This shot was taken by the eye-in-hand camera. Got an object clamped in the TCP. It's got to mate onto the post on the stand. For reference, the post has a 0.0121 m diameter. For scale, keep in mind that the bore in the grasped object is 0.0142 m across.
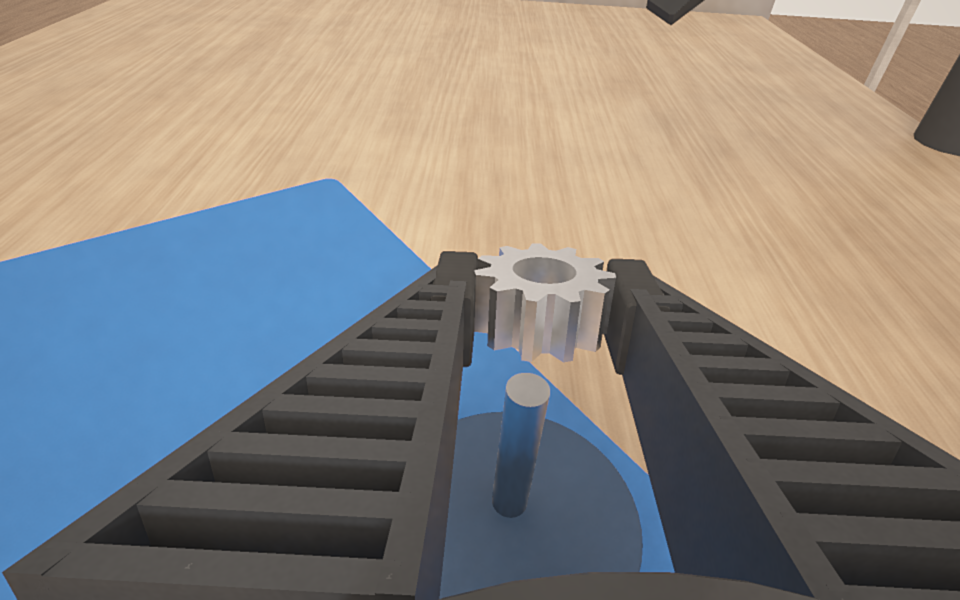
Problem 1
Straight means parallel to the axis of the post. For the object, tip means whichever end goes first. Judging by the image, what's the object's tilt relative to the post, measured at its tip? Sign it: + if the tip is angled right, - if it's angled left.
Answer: 3°

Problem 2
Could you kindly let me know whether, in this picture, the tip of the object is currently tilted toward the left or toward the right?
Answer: The tip is tilted toward the right.

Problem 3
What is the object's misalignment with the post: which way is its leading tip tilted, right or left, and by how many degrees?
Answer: Right, 3 degrees

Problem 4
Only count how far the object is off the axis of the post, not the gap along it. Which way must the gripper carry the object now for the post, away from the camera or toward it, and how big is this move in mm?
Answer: Away from the camera, 5 mm.

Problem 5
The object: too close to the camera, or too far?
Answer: Too close

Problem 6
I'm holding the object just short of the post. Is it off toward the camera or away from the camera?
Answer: It's off toward the camera.

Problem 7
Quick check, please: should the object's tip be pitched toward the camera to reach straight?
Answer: No

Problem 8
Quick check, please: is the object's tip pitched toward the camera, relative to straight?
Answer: Yes
